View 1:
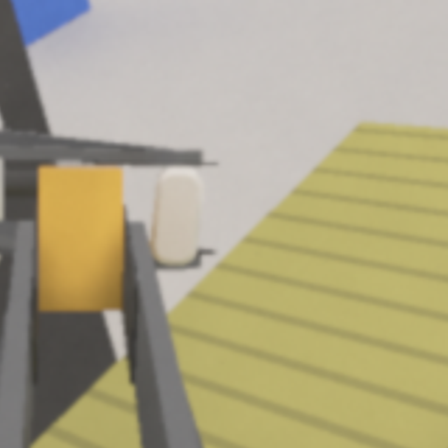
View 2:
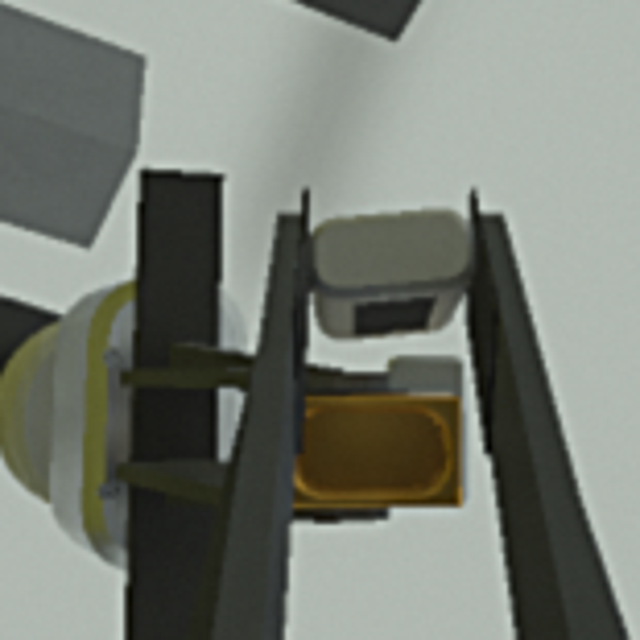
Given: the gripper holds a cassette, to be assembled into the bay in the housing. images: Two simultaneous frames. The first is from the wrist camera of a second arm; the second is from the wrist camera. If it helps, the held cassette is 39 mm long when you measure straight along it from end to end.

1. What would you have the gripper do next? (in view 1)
Swing the cassette's rear end 7.3° left, pivoting on its tip. Twist it 5.5° clockwise, as seen from its rear end. Move the cassette 23.9 mm left and 2.4 mm down in the image. Then push it straight in.

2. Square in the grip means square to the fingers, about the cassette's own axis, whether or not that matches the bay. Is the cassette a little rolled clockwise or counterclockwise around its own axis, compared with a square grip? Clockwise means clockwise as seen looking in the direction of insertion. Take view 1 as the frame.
Counterclockwise
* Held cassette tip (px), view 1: [176, 217]
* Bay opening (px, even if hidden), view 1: [77, 227]
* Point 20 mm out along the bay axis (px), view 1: [75, 219]
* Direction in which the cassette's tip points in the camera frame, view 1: [-0.13, 0.07, -0.99]
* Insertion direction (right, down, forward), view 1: [0.00, 0.07, -1.00]
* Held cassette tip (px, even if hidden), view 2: [384, 304]
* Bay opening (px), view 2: [370, 452]
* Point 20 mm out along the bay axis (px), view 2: [372, 460]
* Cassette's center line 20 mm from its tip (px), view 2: [388, 279]
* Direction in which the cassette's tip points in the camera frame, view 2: [-0.01, 0.29, 0.96]

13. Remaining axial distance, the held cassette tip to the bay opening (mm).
Unclear at this size: roughly 0 to 16 mm. A closer look would help.
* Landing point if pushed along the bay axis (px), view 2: [384, 304]
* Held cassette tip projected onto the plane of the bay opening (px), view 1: [177, 217]

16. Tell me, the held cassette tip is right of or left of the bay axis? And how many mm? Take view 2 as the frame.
Right, 2.4 mm

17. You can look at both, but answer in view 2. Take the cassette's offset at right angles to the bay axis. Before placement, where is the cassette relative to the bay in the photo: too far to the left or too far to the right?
It's too far to the right.
